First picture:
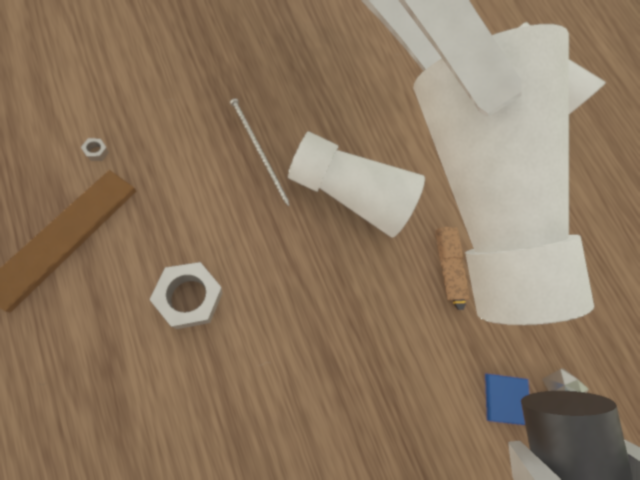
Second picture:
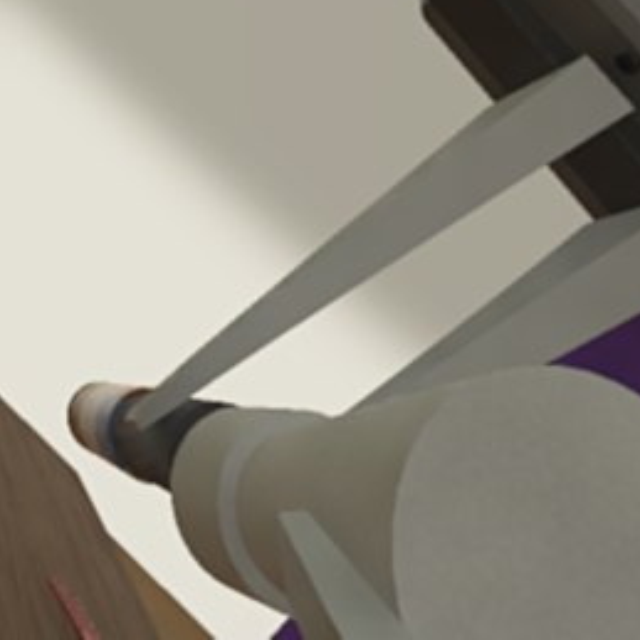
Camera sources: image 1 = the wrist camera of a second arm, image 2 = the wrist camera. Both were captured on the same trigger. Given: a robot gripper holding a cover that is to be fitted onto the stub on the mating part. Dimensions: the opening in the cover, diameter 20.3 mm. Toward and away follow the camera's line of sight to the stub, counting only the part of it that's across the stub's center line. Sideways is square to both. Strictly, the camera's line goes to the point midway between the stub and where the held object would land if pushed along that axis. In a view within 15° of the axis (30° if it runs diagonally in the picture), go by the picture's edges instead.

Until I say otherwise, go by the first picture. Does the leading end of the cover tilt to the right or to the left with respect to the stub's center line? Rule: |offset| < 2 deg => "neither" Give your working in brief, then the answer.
Leading end at [531, 310]
30 mm back along its center line: [508, 191]
If it were straight, that would be at [508, 194]
The difference has a component of 0.9 px to the right
At about 4.42 px/mm, that's 0.9 / 4.42 = 0.2 mm
Its rear end leans asin(0.2 / 30) = 0° that way
=> neither
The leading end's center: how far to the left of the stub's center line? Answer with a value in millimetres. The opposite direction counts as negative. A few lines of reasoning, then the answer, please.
Leading end at [531, 310], stub at [565, 401]
Gap along the axis ≈ 21.2 mm
Pushed straight on, it lands at [549, 398]
Its miss has a component of 16.0 px to the left
Scale that way ≈ 4.93 px/mm
Offset = 16.0 / 4.93 = 3.2 mm
=> +3.2
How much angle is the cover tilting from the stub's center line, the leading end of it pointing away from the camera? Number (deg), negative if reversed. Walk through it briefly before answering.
Leading end at [531, 310]
30 mm back along its center line: [508, 191]
If it were straight, that would be at [508, 194]
The difference has a component of 3.5 px nearer to the camera
At about 0.73 px/mm, that's 3.5 / 0.73 = 4.8 mm
Its rear end leans asin(4.8 / 30) = 9° that way, so its leading end points further from the camera
=> +9
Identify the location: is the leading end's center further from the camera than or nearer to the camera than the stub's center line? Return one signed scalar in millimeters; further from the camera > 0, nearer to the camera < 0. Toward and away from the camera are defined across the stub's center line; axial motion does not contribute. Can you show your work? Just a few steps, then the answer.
The first picture: leading end at [531, 310], stub at [565, 401]
The second picture: leading end at [252, 498], stub at [224, 459]
Let g be the gap along the axis, d the offset away from the first picture's camera, and s the offset to the right in the first picture
s ≈ -3.3 mm
In the first picture it looks 20.9 mm out along the axis: 0.96 g + 0.28 d = 20.9
In the second picture it looks 4.8 mm out along the axis: 0.27 g - 0.9 d - 0.33 s = 4.8
Solving: g = 21.1 mm, d = 2.2 mm
=> +2.2
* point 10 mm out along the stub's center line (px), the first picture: [556, 357]
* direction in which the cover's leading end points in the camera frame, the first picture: [0.19, 0.98, 0.00]
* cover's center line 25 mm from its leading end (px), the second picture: [346, 522]
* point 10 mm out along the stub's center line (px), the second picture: [241, 465]
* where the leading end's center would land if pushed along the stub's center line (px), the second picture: [214, 481]
